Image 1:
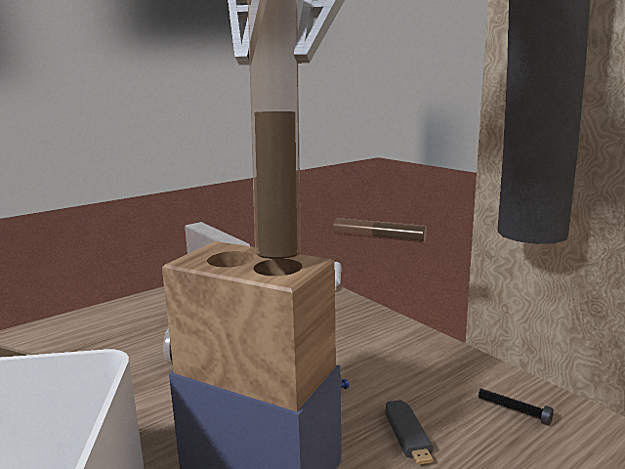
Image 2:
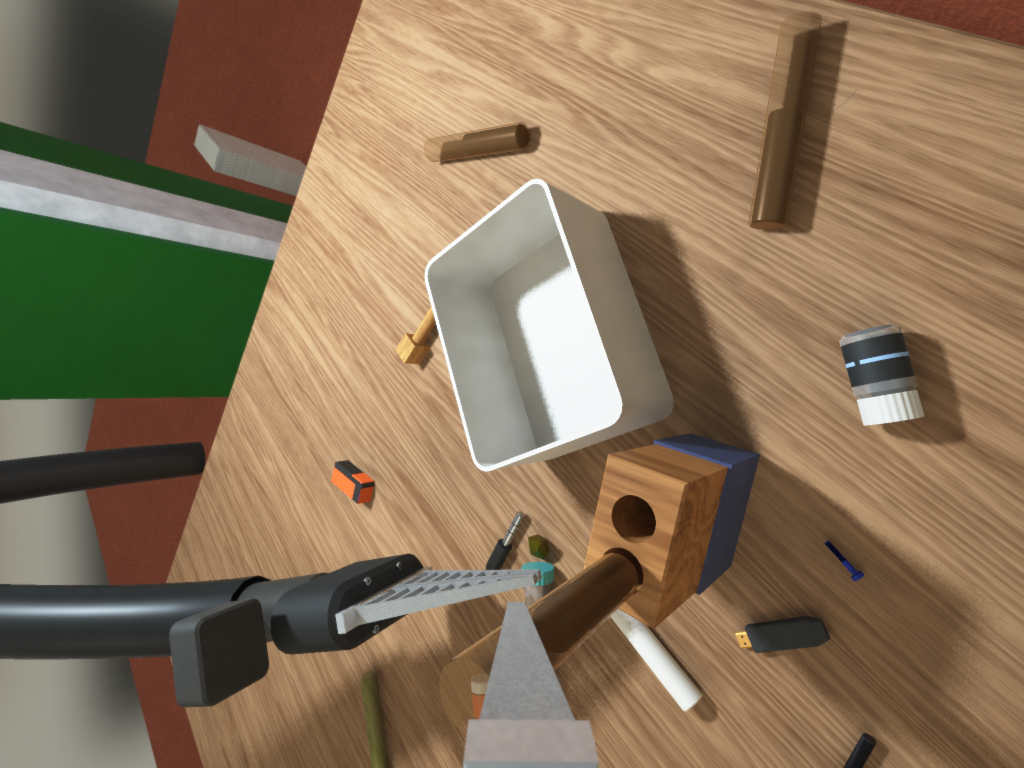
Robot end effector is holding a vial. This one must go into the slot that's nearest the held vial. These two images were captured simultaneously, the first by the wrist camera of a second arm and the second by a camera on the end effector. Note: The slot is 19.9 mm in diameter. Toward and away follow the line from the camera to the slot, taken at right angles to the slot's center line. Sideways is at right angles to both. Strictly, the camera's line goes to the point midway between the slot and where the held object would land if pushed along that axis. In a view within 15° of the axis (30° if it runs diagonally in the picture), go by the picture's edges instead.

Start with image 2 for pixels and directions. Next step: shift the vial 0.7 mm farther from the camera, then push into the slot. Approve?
Not yet. Swing the vial's back end 3° up in the image and 6° farther from the camera, pivoting on its tip. Then make that move, and slide it straight in.
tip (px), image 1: (277, 254)
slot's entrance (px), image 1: (277, 267)
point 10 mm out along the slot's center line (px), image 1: (276, 243)
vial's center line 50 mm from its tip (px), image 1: (275, 128)
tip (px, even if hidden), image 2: (617, 575)
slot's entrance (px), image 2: (621, 571)
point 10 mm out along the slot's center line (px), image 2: (609, 578)
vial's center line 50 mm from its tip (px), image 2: (562, 620)
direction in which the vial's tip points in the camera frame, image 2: [0.54, 0.02, 0.84]
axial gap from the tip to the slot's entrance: 5.2 mm
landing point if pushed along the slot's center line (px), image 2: (623, 571)
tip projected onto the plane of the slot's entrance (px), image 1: (278, 266)
